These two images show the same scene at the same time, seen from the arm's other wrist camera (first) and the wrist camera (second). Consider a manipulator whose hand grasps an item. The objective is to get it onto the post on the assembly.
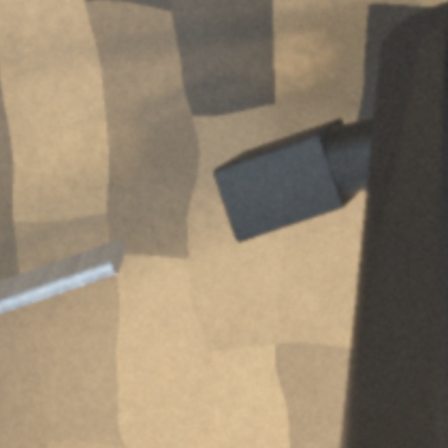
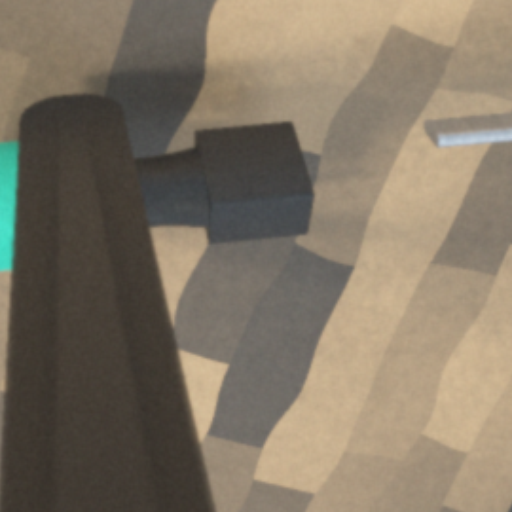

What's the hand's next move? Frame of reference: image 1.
Roll the item 23° anticlockwise, as seen from its back end. Shift the item 2.1 mm toward the bottom of the picture and 3.9 mm away from the viewer. Then push it straight on.

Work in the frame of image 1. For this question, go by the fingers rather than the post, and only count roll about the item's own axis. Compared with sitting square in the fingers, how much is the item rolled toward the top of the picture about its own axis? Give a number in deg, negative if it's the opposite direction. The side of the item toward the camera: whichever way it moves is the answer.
23

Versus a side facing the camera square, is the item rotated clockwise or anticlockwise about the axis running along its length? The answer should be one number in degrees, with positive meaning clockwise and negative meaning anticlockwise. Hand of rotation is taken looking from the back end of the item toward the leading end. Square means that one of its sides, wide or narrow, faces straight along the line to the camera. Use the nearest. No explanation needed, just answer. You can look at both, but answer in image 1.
-6

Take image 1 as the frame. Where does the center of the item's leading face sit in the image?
(240, 195)

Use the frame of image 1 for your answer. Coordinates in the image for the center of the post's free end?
(118, 255)

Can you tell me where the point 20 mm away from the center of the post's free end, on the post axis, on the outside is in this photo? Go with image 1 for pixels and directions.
(259, 206)

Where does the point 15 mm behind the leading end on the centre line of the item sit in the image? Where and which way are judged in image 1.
(350, 158)

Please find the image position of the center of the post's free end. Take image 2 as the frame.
(431, 133)

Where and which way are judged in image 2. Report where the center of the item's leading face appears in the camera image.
(300, 177)

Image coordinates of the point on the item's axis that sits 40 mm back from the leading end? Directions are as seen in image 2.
(16, 204)

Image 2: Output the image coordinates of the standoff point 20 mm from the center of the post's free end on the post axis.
(291, 146)

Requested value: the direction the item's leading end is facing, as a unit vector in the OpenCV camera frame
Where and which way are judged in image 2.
[1.00, -0.09, 0.03]

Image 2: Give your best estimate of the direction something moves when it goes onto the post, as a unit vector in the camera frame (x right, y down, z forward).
[1.00, -0.09, 0.02]

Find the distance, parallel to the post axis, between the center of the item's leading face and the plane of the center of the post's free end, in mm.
19.3 mm

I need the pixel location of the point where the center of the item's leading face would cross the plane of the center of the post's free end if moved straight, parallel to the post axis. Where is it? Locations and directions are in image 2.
(436, 165)

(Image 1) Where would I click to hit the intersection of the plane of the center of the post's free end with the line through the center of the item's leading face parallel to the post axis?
(101, 244)

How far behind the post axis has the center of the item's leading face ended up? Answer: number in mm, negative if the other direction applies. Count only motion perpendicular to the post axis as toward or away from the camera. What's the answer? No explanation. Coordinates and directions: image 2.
-0.2

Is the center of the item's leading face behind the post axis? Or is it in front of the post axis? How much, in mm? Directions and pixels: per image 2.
In front, 0.2 mm
